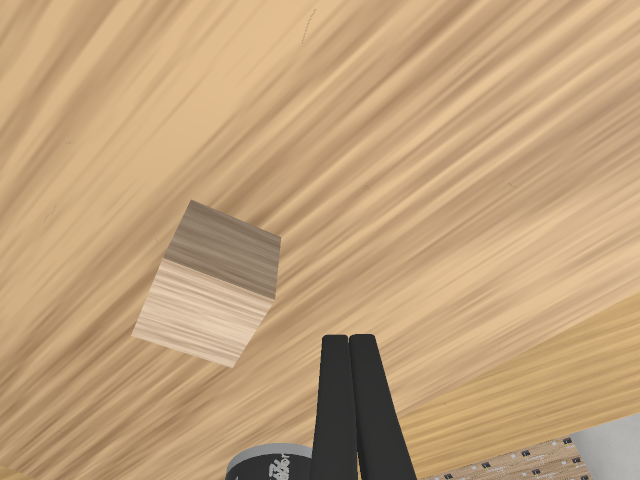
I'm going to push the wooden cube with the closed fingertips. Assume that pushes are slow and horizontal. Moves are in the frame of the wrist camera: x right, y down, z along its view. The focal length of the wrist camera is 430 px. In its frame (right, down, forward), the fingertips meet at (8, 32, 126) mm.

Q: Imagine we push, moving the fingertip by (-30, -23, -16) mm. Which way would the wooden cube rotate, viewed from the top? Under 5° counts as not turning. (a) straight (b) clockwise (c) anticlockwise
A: c

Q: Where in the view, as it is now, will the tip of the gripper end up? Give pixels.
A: (236, 274)
